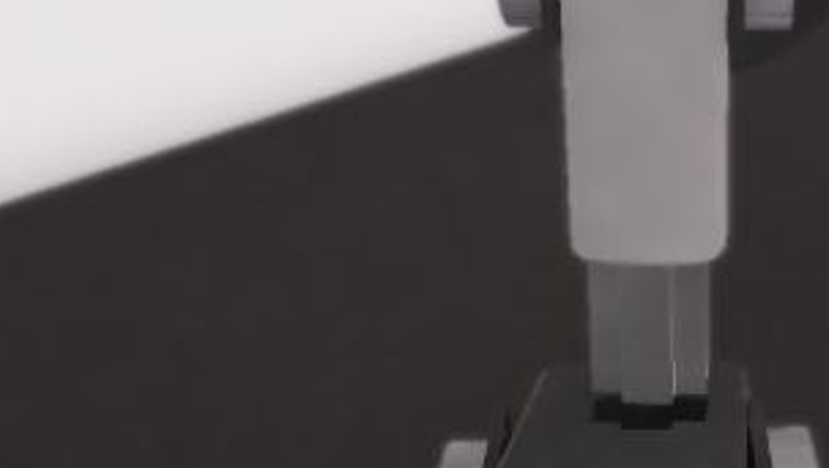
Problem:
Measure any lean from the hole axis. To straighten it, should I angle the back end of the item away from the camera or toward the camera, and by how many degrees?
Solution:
Away from the camera, 7.0 degrees
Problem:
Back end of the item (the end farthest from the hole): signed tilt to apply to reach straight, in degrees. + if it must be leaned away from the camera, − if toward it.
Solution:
7.0°
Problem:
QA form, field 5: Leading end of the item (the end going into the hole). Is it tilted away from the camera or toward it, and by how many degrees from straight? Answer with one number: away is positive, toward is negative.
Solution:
7.0°
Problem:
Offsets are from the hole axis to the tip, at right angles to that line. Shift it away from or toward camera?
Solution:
Toward
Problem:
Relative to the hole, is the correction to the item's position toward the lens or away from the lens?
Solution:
Toward the lens
